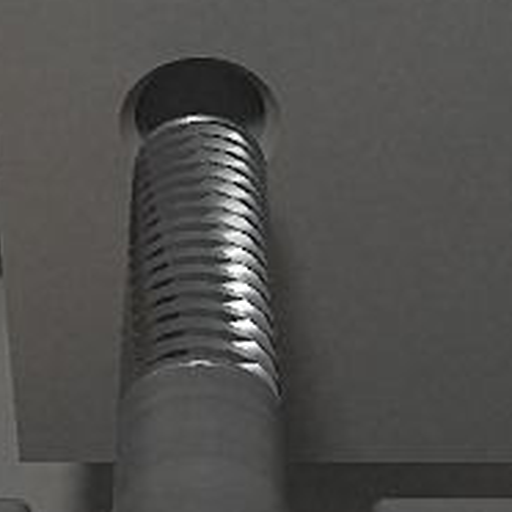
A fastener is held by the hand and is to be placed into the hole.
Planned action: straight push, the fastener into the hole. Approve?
Yes. It's lined up and straight, so push it straight in.
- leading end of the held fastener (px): [199, 165]
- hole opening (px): [200, 125]
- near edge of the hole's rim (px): [200, 70]
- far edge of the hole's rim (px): [200, 178]
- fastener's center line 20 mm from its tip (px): [200, 326]
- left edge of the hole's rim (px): [134, 125]
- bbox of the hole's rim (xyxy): [134, 70, 266, 177]
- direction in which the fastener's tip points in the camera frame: [0.00, -0.50, 0.87]
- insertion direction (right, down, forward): [0.00, -0.50, 0.87]
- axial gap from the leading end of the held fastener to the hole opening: 6 mm
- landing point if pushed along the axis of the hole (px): [199, 125]
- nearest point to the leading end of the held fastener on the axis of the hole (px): [200, 165]
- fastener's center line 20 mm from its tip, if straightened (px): [199, 326]
